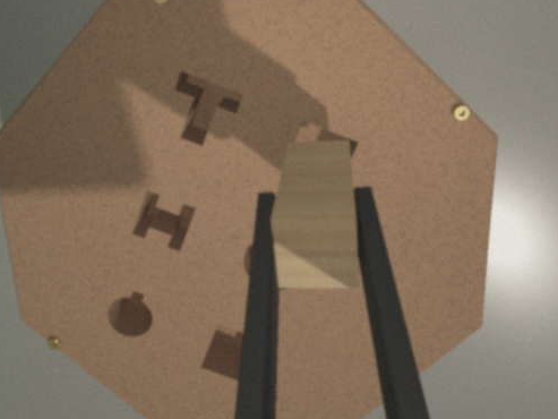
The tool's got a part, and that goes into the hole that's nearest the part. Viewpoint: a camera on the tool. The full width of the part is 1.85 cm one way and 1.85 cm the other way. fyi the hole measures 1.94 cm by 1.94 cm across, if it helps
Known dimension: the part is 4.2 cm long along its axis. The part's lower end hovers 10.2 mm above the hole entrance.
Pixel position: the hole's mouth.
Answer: [319, 157]
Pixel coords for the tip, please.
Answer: [320, 168]
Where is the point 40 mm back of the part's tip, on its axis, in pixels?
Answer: [315, 249]
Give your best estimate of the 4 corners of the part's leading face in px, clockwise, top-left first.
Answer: [287, 142], [349, 140], [351, 194], [292, 195]
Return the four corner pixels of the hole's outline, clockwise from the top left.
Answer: [303, 121], [358, 142], [335, 193], [281, 173]
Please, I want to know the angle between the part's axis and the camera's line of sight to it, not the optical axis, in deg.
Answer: 27.3 deg
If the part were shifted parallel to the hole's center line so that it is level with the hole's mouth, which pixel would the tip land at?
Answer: [318, 157]
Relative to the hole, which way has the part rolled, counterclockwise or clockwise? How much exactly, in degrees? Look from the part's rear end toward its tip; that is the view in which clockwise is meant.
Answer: Counterclockwise, 25.7 deg
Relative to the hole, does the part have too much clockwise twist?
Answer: No.
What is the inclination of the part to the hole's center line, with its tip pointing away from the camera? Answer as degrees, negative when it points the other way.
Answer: -5.9
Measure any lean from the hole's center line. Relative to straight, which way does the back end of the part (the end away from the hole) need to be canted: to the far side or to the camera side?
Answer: Camera side
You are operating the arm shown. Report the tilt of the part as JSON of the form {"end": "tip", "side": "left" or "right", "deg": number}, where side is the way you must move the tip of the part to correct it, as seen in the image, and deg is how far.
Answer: {"end": "tip", "side": "left", "deg": 4.4}
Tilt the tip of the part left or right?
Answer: Left
